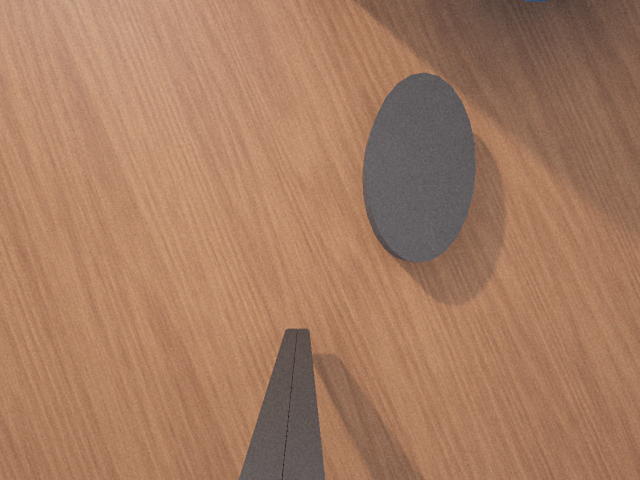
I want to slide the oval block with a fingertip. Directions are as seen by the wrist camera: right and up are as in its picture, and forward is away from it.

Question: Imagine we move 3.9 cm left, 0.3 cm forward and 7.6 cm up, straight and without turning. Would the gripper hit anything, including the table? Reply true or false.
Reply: false
